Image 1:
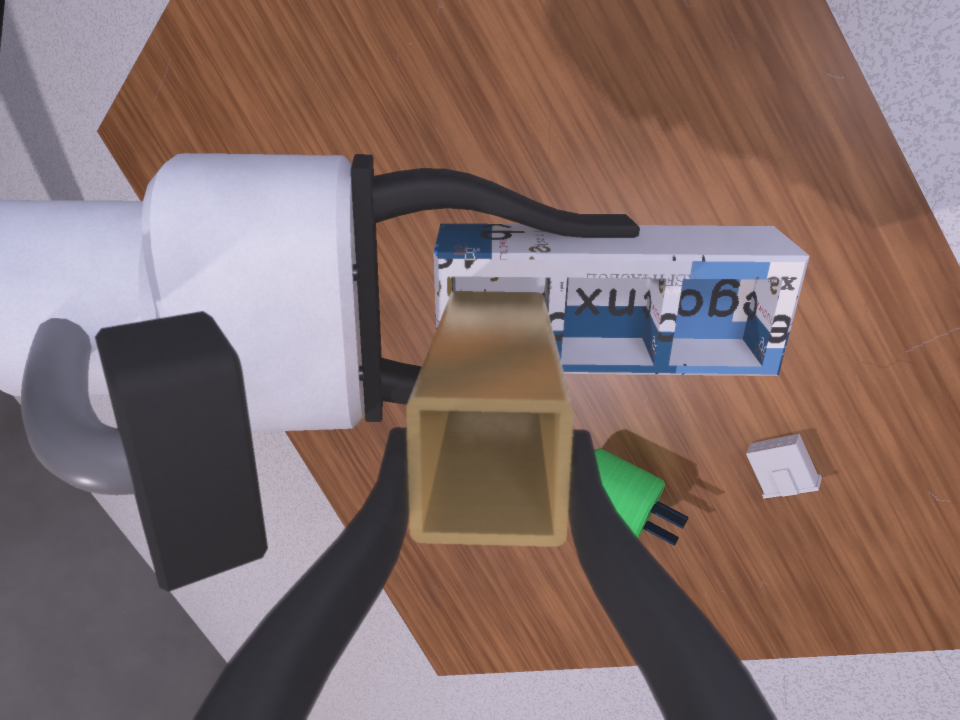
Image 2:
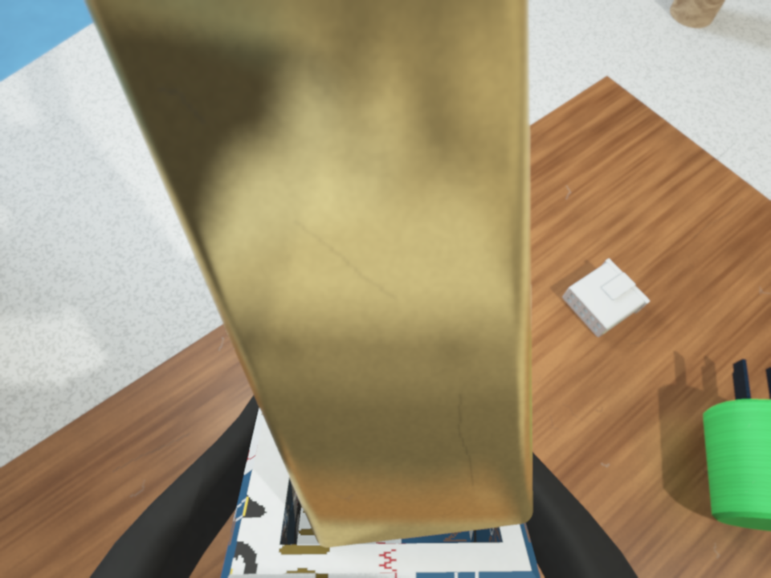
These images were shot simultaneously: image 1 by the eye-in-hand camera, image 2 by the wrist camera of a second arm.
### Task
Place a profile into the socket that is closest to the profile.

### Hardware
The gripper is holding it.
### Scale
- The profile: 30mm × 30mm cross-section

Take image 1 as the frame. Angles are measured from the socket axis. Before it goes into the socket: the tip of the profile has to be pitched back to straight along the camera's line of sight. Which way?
Toward the lens
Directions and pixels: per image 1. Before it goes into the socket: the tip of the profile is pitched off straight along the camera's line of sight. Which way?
Away from the lens
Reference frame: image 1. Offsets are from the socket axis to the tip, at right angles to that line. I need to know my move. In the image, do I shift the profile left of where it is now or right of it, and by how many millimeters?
Right of it, 1 mm
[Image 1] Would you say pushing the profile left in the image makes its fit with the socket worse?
Yes
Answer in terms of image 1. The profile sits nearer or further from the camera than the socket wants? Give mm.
Further, 4 mm.
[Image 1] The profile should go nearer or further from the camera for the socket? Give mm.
Nearer, 4 mm.
